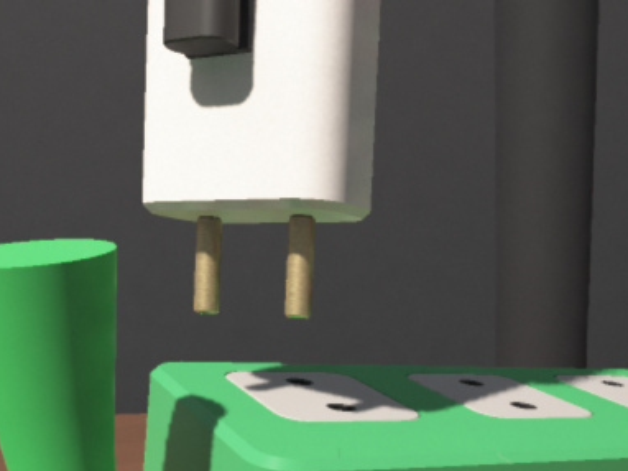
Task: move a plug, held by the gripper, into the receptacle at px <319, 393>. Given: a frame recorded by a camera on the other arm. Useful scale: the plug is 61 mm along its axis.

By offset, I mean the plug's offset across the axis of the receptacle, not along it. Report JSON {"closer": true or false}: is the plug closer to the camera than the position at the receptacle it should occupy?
{"closer": true}

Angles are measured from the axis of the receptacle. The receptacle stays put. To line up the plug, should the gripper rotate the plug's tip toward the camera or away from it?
Rotate the tip 9° away from the camera.

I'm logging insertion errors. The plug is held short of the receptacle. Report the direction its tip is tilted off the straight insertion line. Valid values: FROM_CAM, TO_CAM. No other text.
TO_CAM

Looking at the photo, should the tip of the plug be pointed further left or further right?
It should be pointed further left.

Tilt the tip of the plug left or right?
Left

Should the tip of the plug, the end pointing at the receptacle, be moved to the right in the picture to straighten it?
No

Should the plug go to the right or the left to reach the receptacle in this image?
The right
